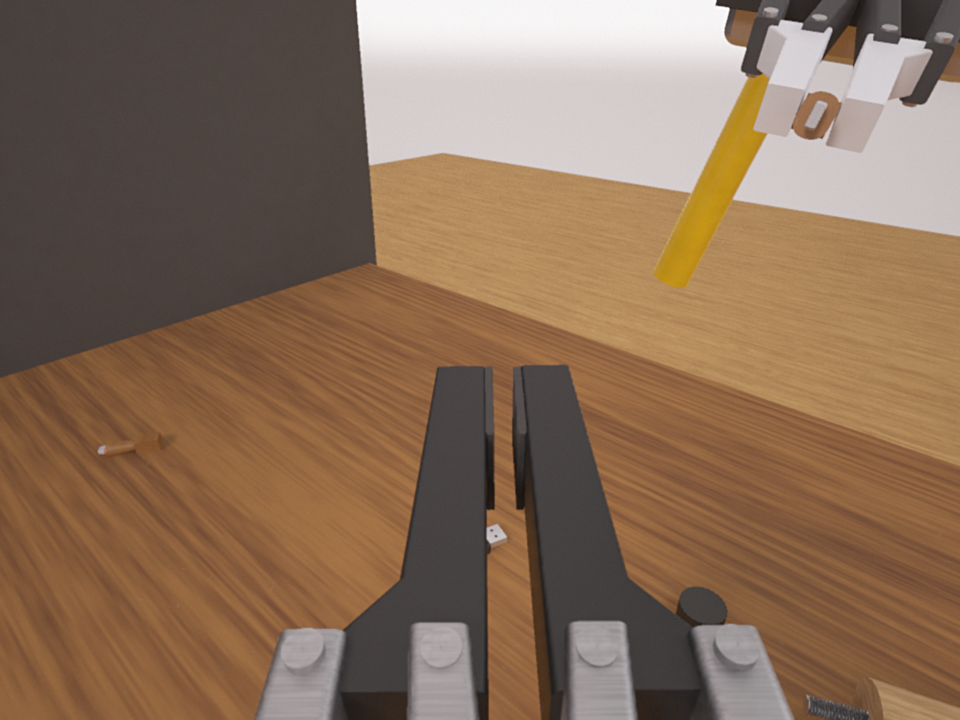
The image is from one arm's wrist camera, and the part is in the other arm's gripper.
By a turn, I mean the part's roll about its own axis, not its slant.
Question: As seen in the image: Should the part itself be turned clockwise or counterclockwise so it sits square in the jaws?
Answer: counterclockwise
